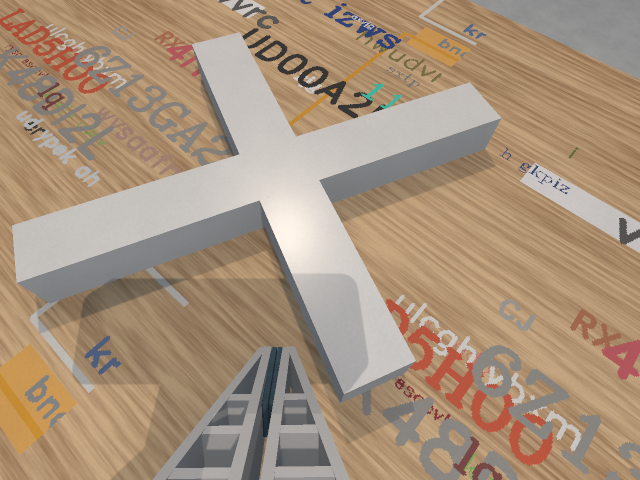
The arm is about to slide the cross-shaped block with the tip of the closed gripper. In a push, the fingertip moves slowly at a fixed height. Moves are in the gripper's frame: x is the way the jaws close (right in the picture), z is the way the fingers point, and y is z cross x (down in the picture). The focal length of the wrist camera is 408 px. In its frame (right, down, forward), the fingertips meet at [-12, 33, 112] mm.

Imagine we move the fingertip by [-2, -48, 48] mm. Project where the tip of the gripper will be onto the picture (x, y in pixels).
[278, 166]

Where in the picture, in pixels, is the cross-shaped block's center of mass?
[280, 182]

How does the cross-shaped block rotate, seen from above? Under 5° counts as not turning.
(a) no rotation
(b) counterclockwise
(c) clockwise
a
